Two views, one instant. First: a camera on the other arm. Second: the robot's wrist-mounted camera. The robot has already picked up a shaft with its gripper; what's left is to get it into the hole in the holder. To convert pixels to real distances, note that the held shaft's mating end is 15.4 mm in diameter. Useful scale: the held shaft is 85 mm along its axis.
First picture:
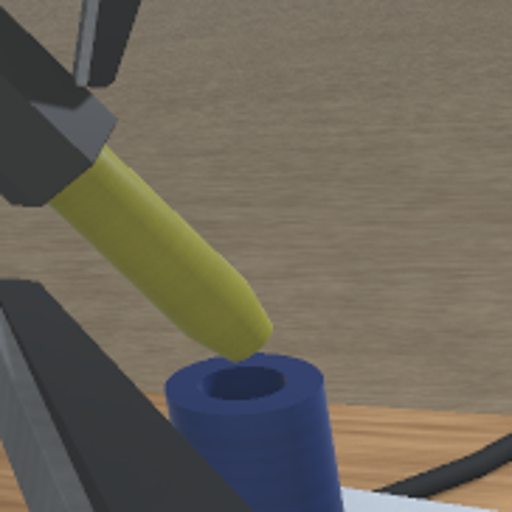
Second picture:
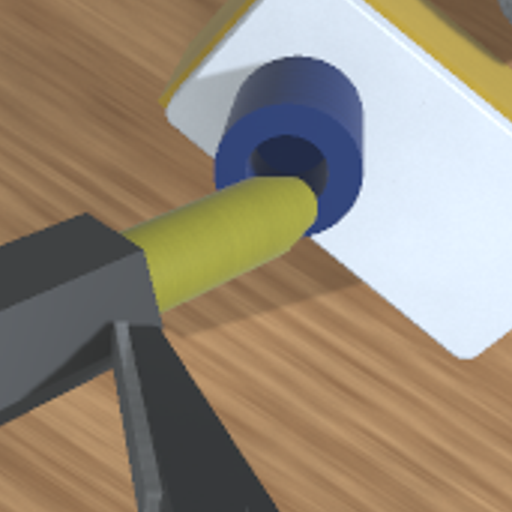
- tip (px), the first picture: [249, 341]
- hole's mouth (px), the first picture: [242, 382]
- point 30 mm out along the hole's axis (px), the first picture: [218, 235]
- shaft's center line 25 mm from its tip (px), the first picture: [156, 251]
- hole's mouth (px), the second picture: [286, 172]
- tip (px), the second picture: [294, 203]
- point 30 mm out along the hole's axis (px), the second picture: [275, 236]
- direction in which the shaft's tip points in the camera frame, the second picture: [0.78, -0.28, 0.56]
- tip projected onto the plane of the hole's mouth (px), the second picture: [297, 185]
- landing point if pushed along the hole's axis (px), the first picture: [257, 386]
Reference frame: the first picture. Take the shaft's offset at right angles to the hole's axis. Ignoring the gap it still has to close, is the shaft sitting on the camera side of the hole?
Yes
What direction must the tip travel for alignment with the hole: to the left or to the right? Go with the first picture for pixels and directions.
left
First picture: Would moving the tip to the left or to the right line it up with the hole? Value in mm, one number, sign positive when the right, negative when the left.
-2.5
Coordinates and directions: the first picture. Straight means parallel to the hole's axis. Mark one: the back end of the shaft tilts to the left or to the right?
left
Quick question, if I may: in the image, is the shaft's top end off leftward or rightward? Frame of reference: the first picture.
It is off 33° leftward.
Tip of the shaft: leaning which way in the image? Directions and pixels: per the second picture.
Right
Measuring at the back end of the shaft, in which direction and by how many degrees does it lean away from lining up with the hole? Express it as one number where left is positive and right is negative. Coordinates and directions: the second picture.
+34°
